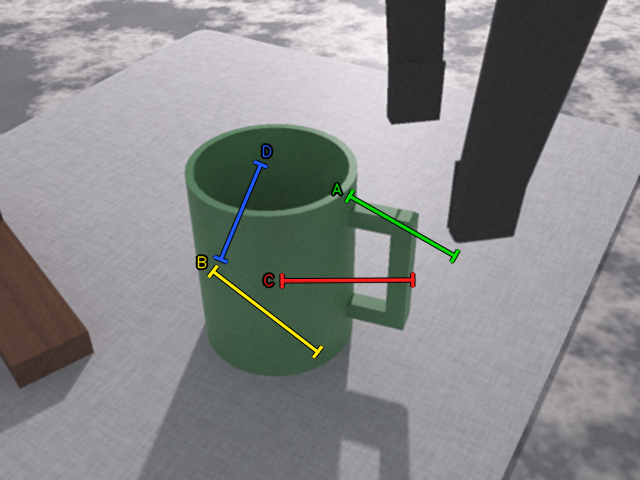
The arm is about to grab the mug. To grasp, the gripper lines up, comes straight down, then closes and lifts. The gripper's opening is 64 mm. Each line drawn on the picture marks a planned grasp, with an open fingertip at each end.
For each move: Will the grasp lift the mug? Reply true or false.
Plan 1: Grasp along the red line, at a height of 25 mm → true
